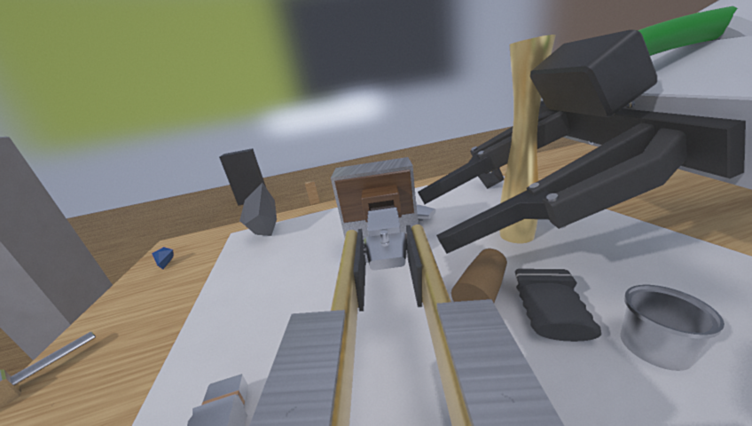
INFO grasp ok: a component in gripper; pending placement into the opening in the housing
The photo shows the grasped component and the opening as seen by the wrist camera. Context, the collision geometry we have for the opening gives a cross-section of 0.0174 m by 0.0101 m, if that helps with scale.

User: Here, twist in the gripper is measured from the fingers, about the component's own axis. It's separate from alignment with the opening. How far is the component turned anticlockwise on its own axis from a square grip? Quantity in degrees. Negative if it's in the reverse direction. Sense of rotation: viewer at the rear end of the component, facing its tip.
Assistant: 4
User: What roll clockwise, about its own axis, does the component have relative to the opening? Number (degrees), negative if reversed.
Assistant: 0
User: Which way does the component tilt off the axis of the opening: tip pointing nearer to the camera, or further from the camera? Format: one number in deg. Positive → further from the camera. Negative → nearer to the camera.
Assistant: 0
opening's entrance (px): (381, 208)
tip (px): (383, 212)
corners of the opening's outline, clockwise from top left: (368, 203), (393, 199), (395, 213), (370, 216)
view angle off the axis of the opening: 23°
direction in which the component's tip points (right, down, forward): [-0.01, -0.41, 0.91]
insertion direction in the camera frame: [-0.01, -0.41, 0.91]
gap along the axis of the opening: 6 mm
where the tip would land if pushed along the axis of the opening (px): (383, 208)
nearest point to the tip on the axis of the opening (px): (382, 211)
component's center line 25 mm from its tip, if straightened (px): (384, 229)
